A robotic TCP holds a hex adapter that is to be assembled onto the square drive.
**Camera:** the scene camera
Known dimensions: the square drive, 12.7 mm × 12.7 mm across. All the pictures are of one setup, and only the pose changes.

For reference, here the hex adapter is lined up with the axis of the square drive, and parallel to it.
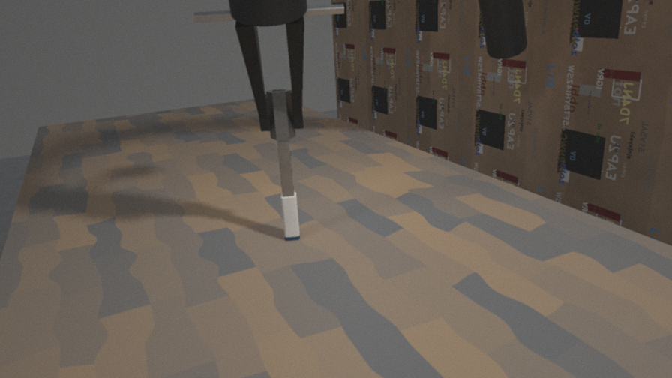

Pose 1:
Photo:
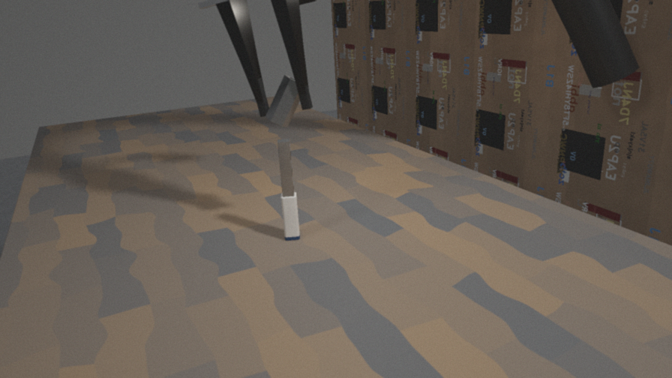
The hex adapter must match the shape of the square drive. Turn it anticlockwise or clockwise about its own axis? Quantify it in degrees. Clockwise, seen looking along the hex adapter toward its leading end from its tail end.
2° clockwise

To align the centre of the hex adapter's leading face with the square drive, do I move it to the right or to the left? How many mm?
5.7 mm right

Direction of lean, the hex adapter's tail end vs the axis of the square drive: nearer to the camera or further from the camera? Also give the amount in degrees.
0°
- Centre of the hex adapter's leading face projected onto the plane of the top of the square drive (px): (277, 136)
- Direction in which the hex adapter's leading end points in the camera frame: [-0.45, 0.86, 0.24]
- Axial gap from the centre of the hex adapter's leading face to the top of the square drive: 15.7 mm

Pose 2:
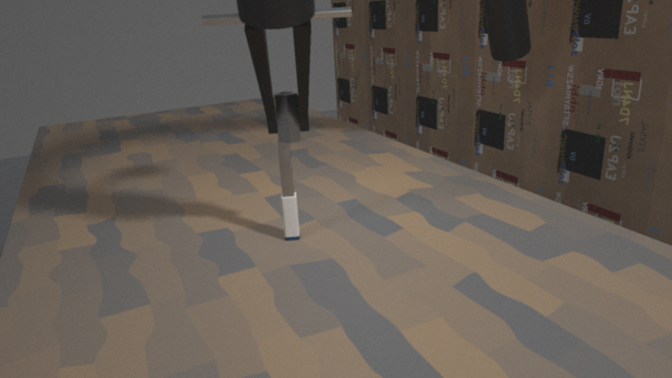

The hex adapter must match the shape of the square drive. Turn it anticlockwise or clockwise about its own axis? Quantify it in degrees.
25° anticlockwise

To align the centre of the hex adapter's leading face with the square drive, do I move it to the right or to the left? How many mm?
6.3 mm left

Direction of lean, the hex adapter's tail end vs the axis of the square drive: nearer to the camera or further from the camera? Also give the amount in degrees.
0°
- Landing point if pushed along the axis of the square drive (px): (289, 140)
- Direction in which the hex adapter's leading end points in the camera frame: [0.05, 0.94, 0.34]
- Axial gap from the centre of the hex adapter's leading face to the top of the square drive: 0.1 mm

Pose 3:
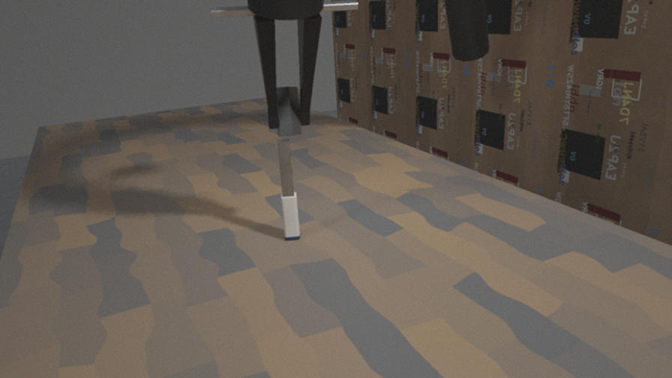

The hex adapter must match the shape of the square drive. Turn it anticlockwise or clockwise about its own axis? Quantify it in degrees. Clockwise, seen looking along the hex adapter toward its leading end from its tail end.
15° anticlockwise

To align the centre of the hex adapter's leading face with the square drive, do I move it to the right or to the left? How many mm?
6.8 mm left

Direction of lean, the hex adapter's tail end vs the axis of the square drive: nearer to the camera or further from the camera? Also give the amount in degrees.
14° further
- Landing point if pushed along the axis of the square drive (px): (290, 139)
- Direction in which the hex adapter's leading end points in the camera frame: [0.07, 0.99, 0.10]
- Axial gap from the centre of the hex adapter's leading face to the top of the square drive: 4.9 mm
